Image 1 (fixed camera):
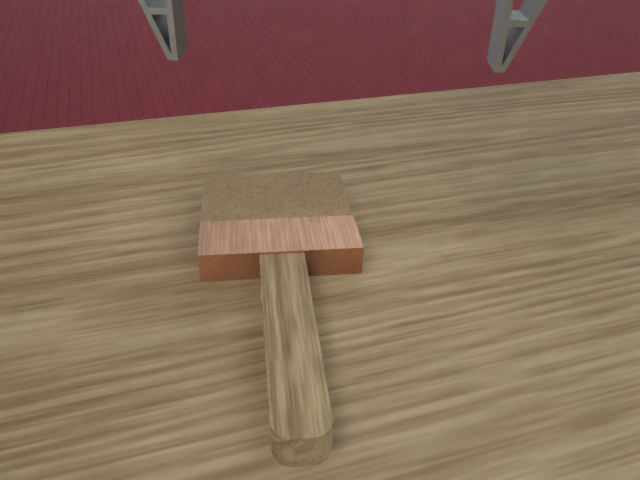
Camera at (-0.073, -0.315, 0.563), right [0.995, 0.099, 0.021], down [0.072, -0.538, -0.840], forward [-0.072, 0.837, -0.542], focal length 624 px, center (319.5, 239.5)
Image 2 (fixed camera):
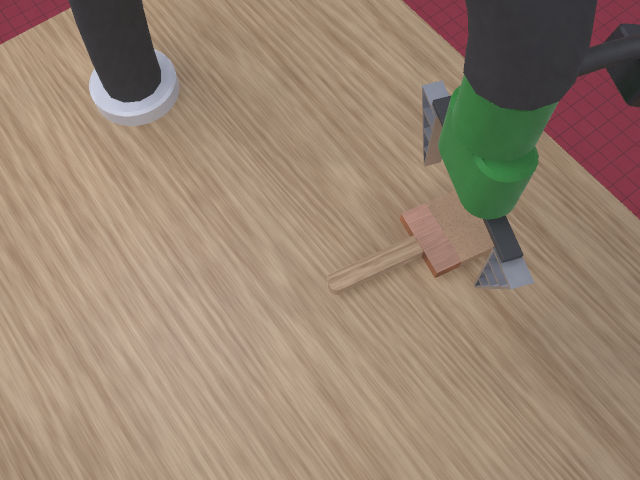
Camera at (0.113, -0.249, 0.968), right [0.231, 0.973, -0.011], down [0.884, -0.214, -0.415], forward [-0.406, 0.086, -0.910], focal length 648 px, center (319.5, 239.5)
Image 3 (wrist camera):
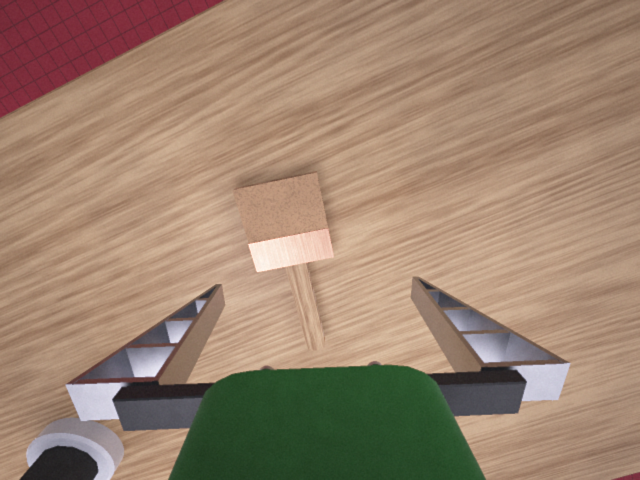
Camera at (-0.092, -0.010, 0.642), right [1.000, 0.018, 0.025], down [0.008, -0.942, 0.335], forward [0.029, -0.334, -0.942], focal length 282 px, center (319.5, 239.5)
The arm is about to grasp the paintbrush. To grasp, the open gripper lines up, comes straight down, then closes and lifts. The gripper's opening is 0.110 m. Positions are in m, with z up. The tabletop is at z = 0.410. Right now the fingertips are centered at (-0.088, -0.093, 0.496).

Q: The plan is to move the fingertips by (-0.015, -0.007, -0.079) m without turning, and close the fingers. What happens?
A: It's held firmly, and lifts cleanly.

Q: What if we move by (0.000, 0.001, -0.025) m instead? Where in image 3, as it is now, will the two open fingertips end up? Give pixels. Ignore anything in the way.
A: (234, 273) and (399, 267)

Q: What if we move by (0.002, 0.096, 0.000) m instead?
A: (209, 115) and (441, 108)

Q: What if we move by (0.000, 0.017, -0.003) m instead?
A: (222, 265) and (413, 258)

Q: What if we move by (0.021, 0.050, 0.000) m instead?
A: (254, 211) and (462, 203)

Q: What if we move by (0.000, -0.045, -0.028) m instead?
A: (240, 329) and (391, 323)

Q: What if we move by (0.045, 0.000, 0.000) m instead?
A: (300, 294) and (486, 287)

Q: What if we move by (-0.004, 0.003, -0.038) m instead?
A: (232, 263) and (388, 257)

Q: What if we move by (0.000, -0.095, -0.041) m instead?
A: (249, 369) and (381, 363)
